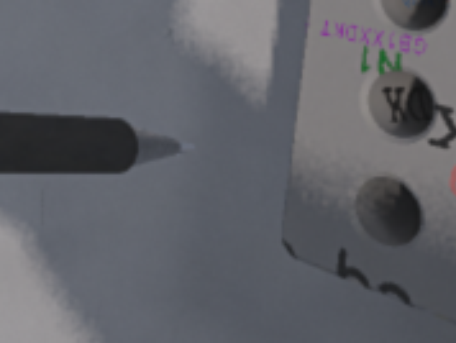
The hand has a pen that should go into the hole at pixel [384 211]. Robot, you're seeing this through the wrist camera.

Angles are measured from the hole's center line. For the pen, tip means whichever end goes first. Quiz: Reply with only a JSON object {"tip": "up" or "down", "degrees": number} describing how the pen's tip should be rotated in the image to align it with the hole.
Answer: {"tip": "up", "degrees": 3.2}
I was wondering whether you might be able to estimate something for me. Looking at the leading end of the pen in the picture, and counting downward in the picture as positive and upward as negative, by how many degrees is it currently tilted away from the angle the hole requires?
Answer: +3.2°
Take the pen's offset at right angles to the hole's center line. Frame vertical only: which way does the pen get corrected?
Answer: Toward the bottom
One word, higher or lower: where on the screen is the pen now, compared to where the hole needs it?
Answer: higher
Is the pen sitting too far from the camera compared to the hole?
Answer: Yes
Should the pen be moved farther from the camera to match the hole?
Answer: No
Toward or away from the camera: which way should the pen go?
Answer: Toward the camera
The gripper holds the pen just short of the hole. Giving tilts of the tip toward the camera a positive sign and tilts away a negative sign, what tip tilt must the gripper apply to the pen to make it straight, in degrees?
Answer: +2.0°
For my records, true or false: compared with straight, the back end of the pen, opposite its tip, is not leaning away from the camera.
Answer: True
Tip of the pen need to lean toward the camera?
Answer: Yes
